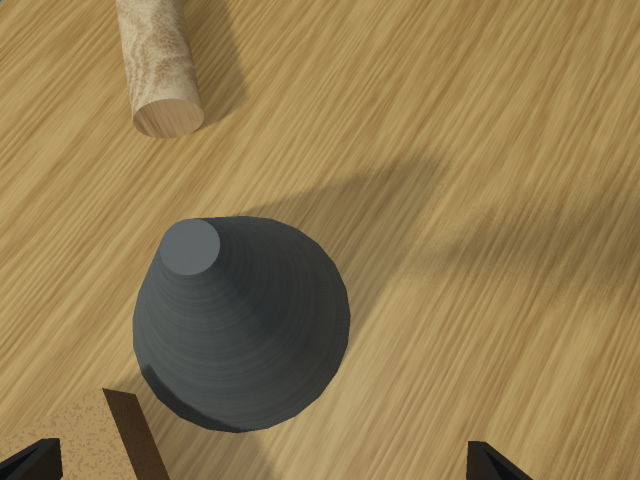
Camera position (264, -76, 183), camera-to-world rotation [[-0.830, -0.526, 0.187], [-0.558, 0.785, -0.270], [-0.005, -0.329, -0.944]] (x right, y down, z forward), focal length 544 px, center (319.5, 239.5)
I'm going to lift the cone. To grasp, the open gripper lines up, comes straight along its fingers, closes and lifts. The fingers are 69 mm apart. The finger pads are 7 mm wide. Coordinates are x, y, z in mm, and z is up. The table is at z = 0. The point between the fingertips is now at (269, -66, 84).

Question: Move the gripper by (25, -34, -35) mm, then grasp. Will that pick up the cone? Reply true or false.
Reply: true

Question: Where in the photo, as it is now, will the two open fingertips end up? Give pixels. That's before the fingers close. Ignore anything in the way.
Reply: (141, 271) and (410, 273)

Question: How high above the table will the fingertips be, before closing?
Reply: 49 mm
